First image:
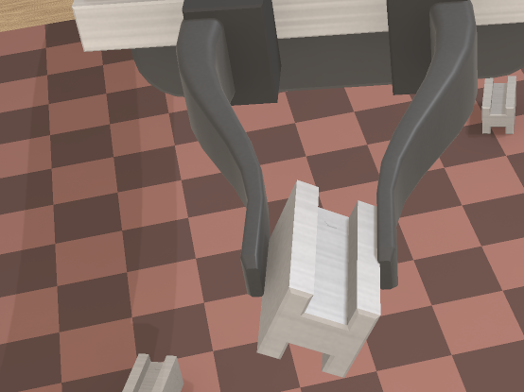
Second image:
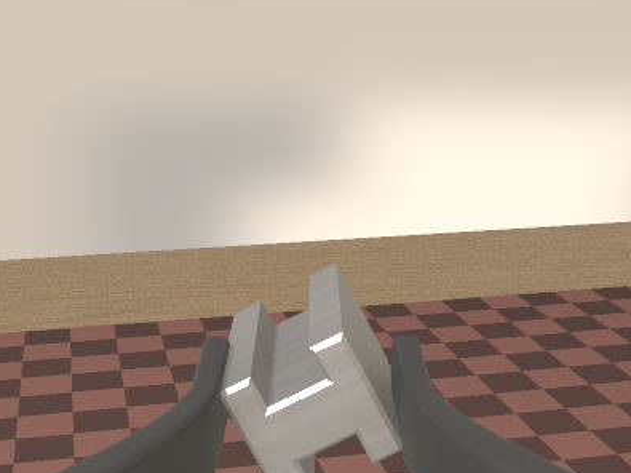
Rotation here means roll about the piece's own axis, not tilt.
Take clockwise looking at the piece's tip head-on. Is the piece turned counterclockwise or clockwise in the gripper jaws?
Clockwise
